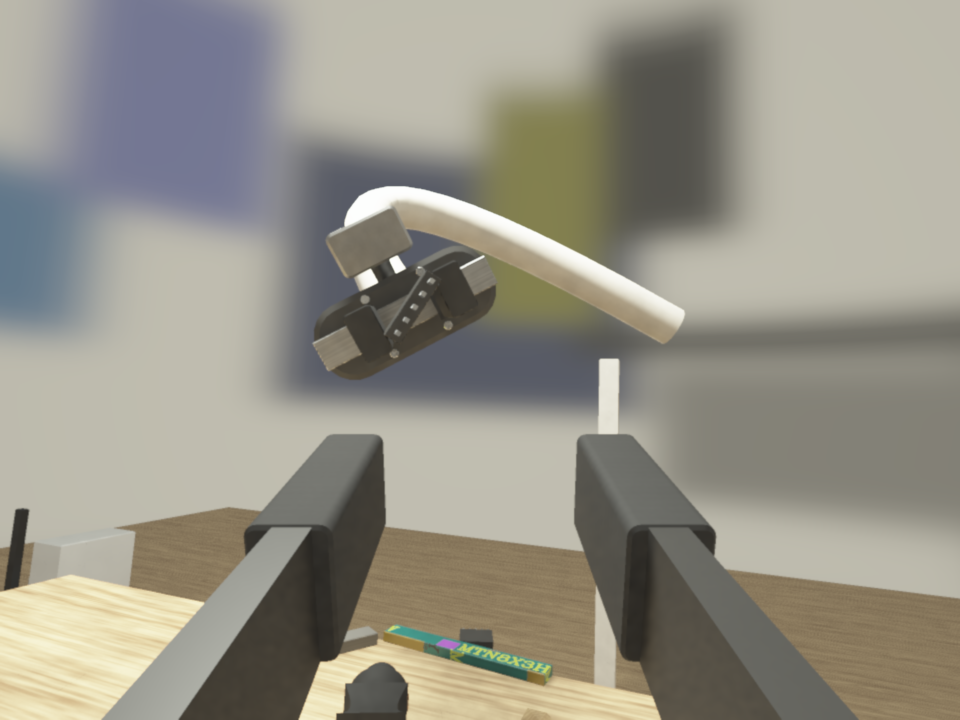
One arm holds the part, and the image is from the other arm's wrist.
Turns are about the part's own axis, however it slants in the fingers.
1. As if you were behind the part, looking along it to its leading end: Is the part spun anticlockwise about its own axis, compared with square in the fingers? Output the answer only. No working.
no
